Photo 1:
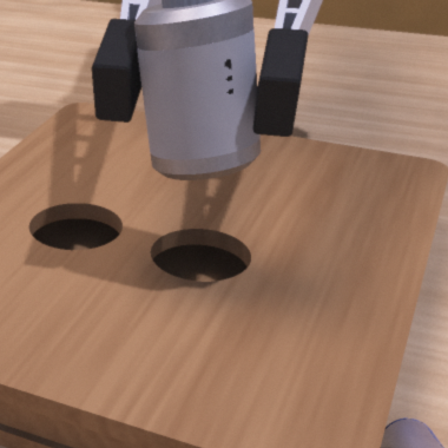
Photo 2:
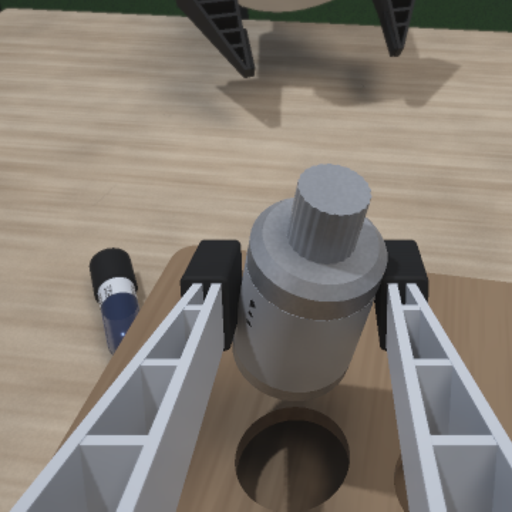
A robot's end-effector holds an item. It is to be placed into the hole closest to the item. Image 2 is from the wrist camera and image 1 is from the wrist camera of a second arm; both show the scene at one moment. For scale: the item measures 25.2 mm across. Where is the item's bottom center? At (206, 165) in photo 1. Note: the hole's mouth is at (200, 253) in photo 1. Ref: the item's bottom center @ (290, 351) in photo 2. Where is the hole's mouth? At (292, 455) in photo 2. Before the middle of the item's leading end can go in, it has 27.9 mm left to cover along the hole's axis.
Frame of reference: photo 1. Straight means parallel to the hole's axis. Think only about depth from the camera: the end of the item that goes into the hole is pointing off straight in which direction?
Toward the camera

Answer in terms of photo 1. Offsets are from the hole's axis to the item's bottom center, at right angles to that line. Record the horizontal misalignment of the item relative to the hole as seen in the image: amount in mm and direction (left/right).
0.8 mm left

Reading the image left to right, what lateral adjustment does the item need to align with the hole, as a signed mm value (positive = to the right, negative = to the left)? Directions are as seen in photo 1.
+0.8 mm

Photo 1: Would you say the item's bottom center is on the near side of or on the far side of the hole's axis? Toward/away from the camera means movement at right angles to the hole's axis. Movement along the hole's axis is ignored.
Near side

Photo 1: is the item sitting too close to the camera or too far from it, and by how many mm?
too close to the camera, 6.0 mm

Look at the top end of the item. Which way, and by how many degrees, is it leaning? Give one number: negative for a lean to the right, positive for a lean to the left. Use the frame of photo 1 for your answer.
+11°

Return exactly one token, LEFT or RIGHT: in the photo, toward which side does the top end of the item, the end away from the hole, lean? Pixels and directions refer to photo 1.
LEFT
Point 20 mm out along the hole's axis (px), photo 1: (207, 184)
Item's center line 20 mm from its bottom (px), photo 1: (198, 78)
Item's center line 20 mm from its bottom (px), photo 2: (306, 292)
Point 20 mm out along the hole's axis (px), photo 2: (289, 399)
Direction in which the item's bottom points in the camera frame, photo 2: [-0.20, 0.75, 0.63]
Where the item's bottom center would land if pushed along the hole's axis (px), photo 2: (295, 432)
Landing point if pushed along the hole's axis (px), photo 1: (196, 265)
